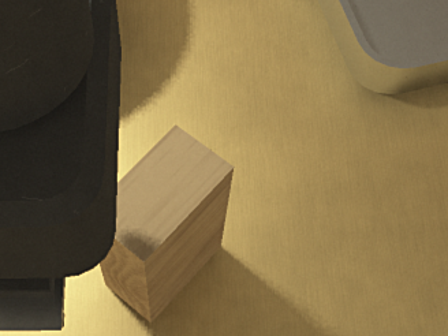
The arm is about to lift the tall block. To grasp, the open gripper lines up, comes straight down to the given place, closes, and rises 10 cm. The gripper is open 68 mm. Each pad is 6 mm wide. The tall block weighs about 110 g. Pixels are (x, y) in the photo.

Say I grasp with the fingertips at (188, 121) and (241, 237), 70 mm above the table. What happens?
It slips out as the fingers close.
